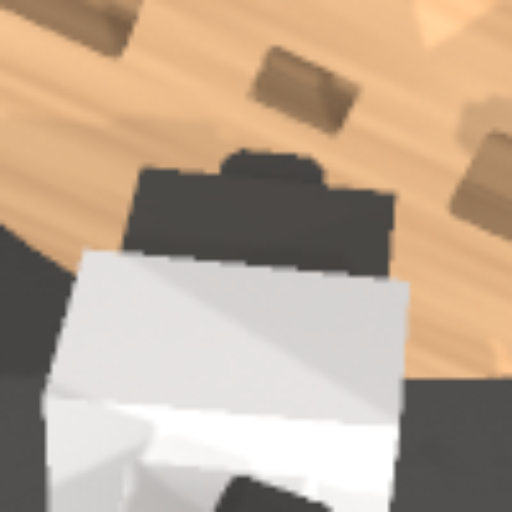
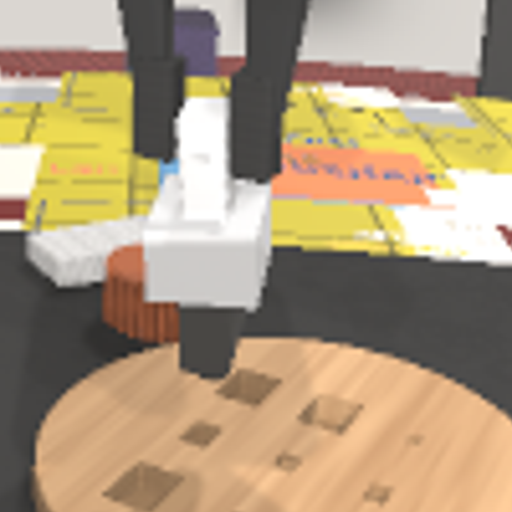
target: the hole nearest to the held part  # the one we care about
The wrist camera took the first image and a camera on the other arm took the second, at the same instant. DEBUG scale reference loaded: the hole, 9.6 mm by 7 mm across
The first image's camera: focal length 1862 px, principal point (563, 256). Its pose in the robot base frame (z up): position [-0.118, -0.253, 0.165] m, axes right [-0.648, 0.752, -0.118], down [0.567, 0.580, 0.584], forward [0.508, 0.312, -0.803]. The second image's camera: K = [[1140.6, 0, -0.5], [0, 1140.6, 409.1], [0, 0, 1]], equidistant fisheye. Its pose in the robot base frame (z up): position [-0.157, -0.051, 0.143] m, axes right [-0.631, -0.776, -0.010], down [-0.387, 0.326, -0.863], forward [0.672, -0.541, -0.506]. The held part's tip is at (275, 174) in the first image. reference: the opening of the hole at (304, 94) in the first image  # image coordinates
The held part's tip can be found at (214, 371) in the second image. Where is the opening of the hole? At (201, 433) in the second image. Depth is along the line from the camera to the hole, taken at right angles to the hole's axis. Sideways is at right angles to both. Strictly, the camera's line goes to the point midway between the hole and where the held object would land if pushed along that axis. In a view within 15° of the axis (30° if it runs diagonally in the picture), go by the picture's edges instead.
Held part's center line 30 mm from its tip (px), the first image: (237, 406)

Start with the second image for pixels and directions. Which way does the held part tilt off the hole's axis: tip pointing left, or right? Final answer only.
Right

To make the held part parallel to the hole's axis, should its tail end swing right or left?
Right
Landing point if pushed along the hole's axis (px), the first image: (316, 81)

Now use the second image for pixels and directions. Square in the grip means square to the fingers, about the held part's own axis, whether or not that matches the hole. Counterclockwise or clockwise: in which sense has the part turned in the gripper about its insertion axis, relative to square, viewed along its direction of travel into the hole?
Counterclockwise

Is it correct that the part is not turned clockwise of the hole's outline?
Yes

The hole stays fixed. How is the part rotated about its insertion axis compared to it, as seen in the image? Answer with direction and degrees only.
counterclockwise 17.1 degrees
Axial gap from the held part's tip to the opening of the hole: 16.9 mm
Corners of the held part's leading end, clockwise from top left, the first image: (238, 148), (314, 156), (311, 199), (236, 191)
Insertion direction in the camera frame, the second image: [0.01, 0.86, 0.51]
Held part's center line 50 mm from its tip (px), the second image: (208, 164)
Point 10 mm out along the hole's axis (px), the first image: (281, 148)

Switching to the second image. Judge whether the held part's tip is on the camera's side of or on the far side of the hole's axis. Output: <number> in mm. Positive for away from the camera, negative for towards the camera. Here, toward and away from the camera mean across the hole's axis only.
-1.2
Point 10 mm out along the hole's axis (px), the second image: (204, 395)

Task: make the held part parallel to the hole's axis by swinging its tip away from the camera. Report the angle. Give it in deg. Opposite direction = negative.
-7.6

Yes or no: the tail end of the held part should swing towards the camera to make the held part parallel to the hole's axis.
No
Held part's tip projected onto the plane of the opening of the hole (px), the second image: (208, 436)

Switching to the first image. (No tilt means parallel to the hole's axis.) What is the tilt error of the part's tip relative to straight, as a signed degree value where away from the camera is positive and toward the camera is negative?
-1.7°

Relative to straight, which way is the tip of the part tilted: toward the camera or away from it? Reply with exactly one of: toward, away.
toward
